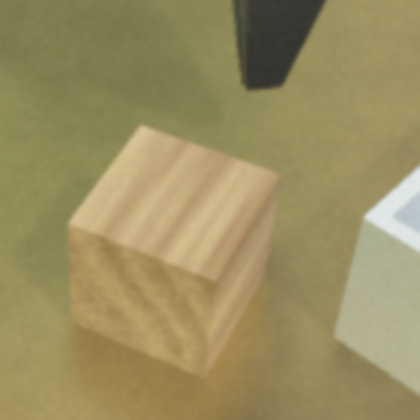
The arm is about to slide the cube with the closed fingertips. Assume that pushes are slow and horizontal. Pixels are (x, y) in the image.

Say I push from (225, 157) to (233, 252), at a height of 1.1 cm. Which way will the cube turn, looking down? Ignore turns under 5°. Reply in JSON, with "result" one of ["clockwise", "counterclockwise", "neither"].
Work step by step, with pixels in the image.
In the image, it goes mostly down.
The center of mass is at (172, 250). Projected to the push's height, it's at (171, 269).
The push's line passes right of the center of mass.
Pushing down, right of the center of mass, turns it clockwise.
Answer: {"result": "clockwise"}
